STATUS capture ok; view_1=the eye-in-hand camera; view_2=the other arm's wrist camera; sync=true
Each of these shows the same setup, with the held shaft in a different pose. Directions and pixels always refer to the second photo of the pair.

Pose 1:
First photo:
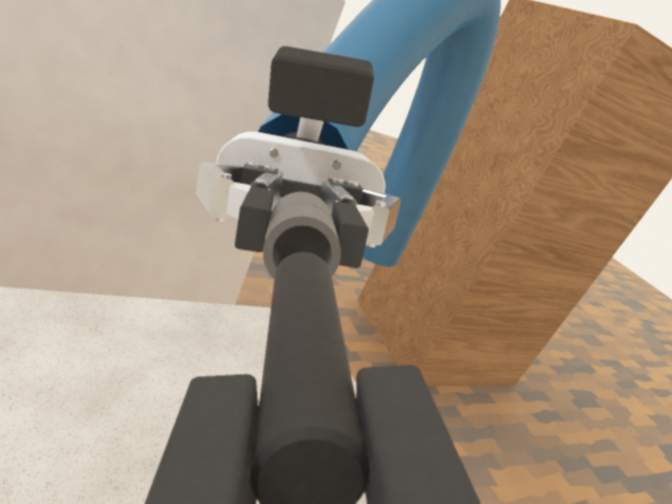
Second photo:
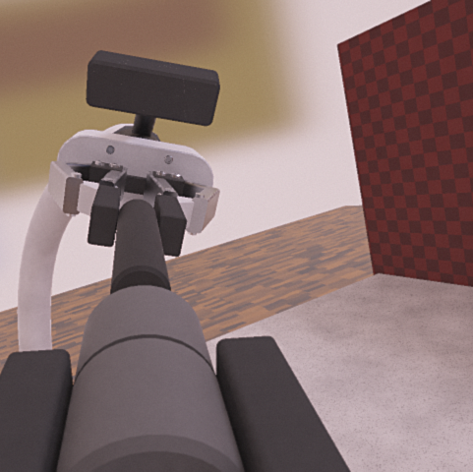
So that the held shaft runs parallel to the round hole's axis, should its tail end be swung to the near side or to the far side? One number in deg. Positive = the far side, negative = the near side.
0

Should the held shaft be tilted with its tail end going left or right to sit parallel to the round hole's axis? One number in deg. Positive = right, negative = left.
0

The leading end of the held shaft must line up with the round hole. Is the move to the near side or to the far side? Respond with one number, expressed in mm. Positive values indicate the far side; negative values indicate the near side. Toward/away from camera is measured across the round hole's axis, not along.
0.0
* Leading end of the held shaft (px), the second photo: (140, 295)
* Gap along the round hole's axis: 21.7 mm

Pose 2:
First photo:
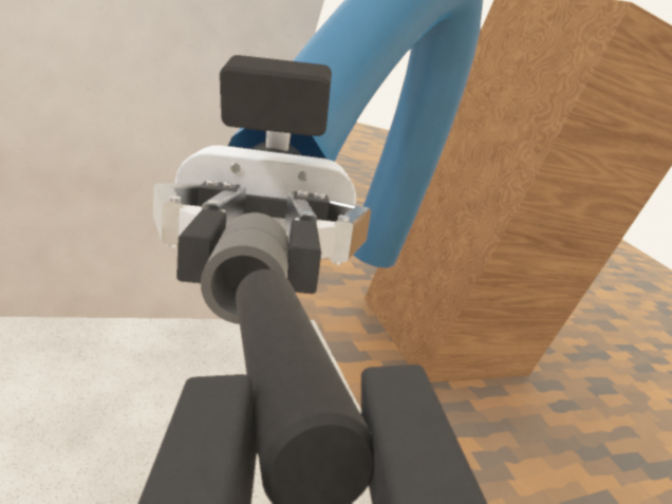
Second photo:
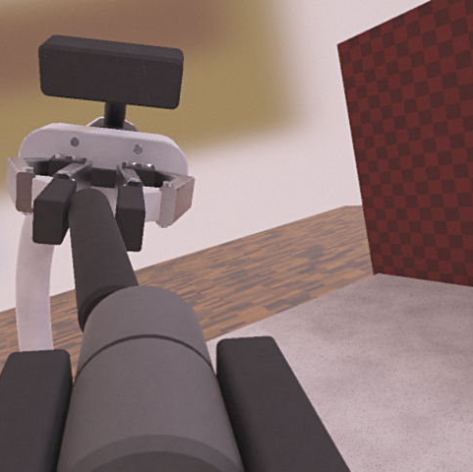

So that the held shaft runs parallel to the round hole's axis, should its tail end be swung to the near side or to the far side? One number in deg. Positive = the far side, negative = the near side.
+5

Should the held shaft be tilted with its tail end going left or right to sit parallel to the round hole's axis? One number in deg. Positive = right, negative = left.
+9

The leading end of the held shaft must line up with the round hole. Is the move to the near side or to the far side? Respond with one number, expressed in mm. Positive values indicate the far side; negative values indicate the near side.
+0.7
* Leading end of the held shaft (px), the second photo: (113, 318)
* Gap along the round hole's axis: 8.3 mm

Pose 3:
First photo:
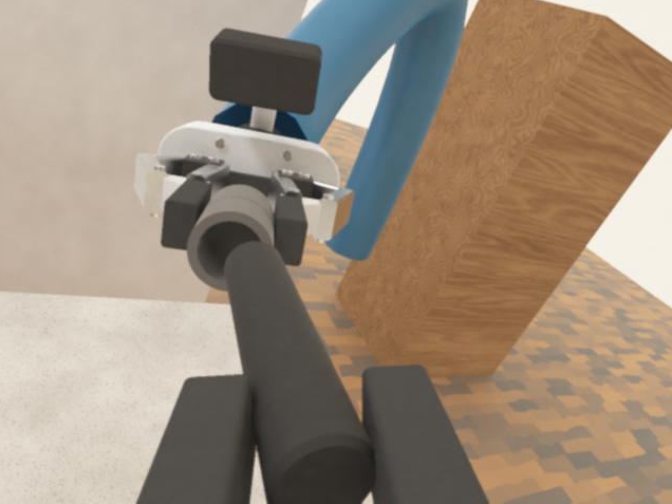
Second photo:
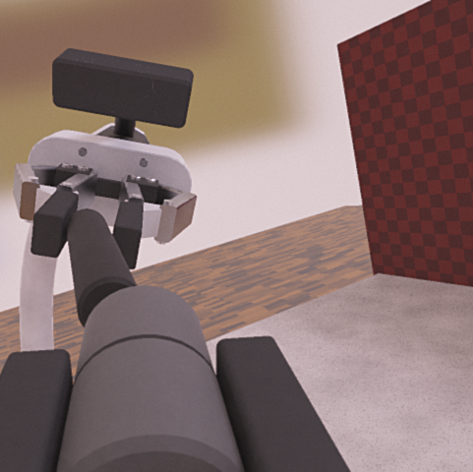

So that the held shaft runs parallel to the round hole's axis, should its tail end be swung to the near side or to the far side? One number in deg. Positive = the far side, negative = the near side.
-2

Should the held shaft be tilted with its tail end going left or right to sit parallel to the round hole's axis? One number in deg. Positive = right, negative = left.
+10

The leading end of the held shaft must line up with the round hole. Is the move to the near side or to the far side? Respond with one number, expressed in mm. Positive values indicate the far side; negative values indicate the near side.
+0.6
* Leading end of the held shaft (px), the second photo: (111, 309)
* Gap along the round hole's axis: 12.7 mm

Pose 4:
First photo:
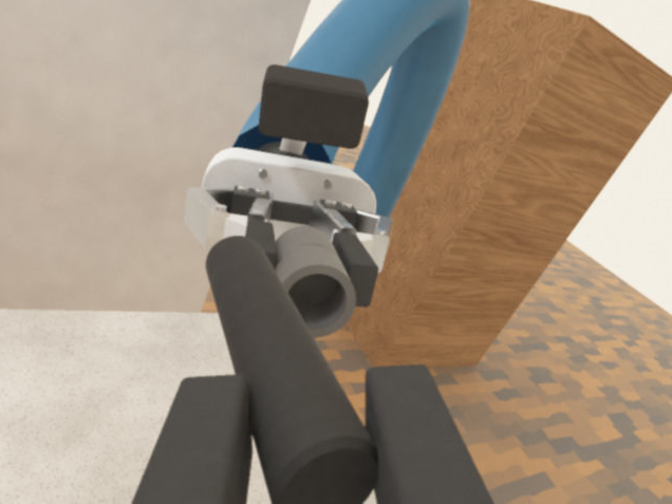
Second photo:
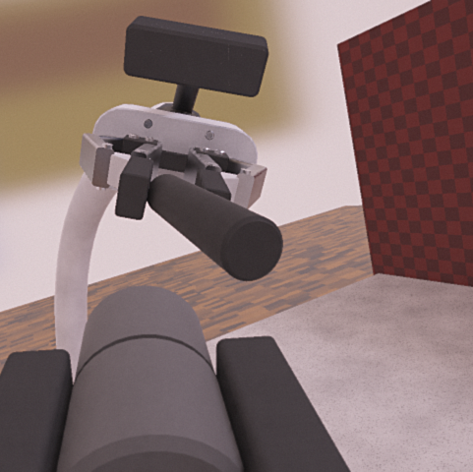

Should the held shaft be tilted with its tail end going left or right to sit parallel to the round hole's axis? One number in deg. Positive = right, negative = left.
+12

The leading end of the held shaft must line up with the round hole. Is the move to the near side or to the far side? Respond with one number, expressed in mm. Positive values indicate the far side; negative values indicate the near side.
+6.1
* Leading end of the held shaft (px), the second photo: (254, 250)
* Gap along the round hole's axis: 11.7 mm
